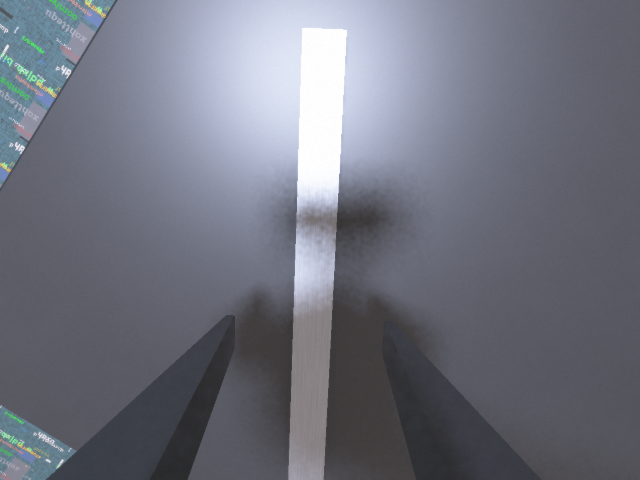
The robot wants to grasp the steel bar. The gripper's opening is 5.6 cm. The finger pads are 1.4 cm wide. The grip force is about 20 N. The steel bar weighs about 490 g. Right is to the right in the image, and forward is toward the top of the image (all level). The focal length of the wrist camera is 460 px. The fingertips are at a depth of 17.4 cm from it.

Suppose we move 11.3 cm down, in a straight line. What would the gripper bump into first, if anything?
The table

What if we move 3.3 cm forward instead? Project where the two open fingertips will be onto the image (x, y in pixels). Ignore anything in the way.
(231, 245) and (385, 251)

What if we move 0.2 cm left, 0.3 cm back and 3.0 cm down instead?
(241, 308) and (367, 312)
